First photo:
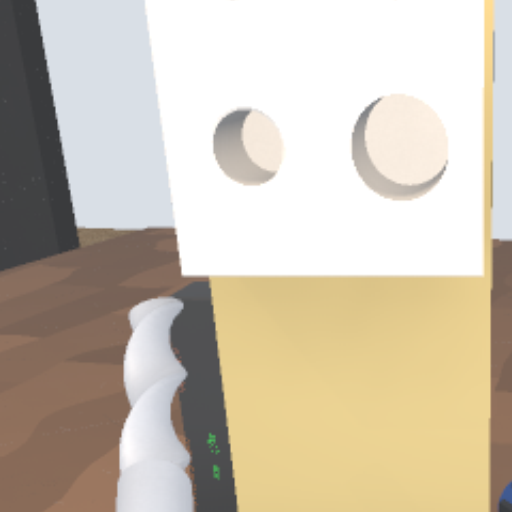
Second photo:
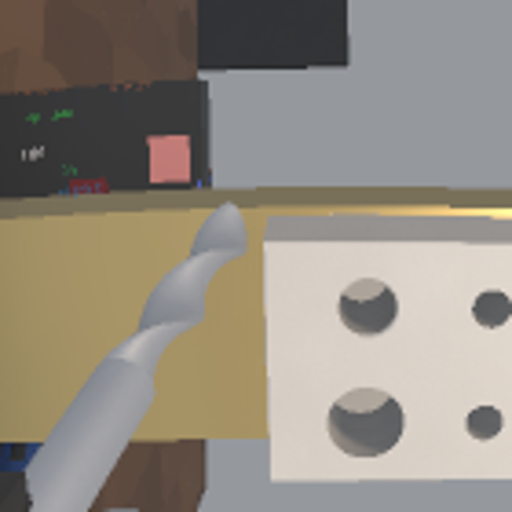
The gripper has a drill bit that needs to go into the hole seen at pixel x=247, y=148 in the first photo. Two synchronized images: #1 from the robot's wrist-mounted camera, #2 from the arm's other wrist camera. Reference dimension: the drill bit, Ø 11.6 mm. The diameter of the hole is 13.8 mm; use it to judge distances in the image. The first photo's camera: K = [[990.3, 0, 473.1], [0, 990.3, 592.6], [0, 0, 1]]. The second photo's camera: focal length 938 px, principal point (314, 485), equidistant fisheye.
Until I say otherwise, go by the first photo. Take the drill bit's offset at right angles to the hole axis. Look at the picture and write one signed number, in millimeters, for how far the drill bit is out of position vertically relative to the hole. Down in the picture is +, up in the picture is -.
+30.5 mm
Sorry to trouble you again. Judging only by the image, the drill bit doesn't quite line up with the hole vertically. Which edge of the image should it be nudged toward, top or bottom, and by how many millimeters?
Top, 30.5 mm
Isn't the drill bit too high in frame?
No
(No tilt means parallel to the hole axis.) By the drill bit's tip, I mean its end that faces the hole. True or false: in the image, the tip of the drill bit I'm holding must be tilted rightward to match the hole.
True
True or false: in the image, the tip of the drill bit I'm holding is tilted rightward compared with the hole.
False
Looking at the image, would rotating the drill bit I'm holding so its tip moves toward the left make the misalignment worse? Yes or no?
Yes
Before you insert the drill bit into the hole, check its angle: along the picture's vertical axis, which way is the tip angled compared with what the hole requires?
Up
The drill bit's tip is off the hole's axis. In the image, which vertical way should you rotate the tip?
Down
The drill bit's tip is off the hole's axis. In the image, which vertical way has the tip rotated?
Up
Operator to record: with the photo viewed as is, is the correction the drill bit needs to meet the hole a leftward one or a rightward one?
Rightward
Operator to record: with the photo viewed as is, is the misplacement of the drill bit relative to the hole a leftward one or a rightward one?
Leftward
